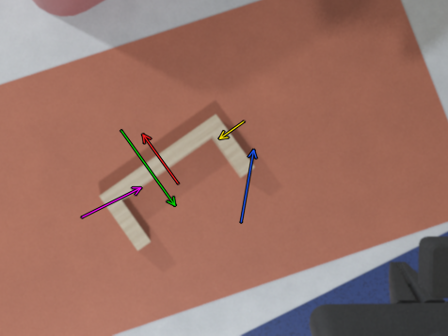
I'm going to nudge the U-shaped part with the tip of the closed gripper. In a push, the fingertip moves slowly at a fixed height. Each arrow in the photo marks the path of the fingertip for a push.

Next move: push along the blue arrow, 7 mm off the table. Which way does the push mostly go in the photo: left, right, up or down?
up

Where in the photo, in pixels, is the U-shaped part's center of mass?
(170, 173)

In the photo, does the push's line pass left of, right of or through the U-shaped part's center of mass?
Right of it

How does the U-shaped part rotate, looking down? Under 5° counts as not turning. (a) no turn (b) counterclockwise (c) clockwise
b
